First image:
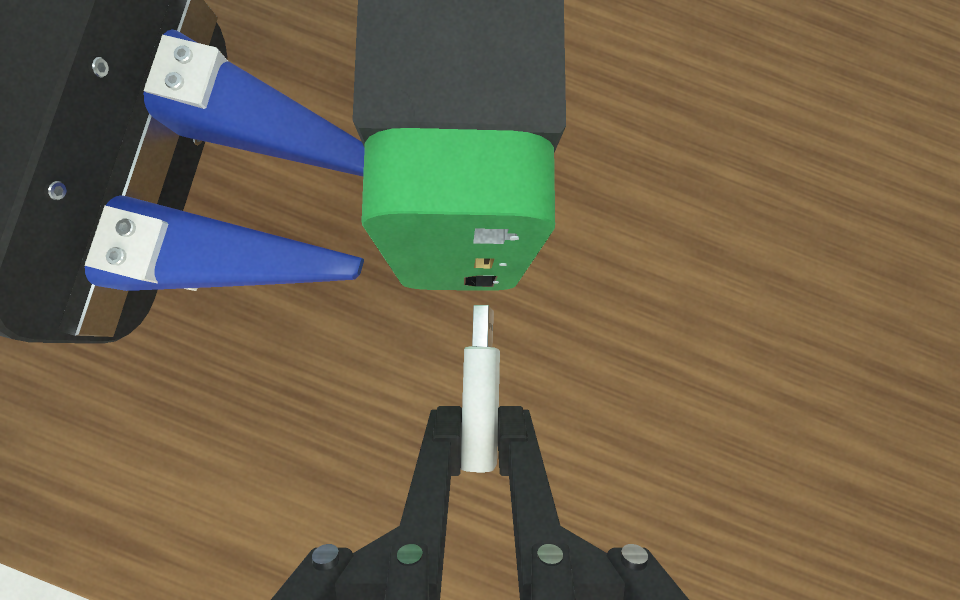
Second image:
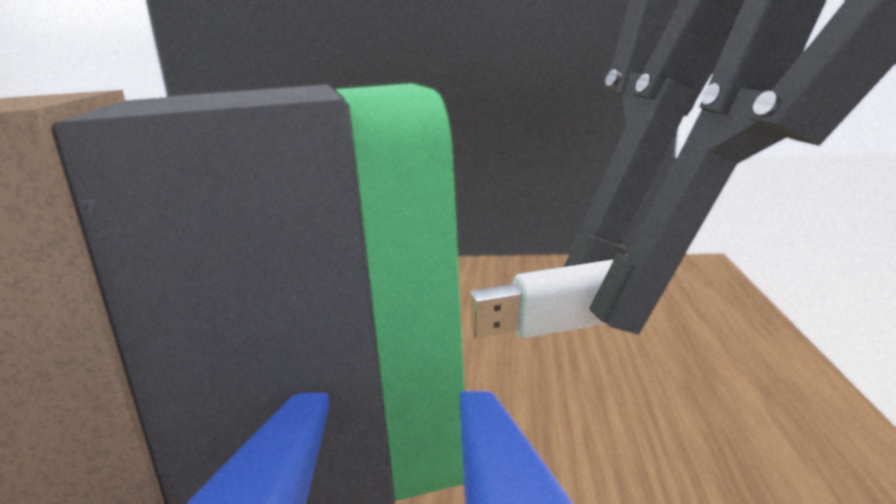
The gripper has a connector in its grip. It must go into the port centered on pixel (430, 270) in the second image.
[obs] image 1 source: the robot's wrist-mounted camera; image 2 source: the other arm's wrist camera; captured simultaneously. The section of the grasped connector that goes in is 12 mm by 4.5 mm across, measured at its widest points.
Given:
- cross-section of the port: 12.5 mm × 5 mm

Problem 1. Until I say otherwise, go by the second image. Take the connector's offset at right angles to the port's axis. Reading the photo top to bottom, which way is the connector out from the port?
Toward the bottom

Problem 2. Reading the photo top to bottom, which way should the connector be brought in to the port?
Toward the top

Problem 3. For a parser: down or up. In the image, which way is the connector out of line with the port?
down

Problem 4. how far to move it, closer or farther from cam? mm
closer, 6.8 mm

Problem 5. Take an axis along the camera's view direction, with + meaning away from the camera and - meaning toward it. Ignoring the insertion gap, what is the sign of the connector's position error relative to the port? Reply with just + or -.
+

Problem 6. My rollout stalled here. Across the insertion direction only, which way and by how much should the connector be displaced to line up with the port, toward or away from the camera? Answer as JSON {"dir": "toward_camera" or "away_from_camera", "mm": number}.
{"dir": "toward_camera", "mm": 6.8}
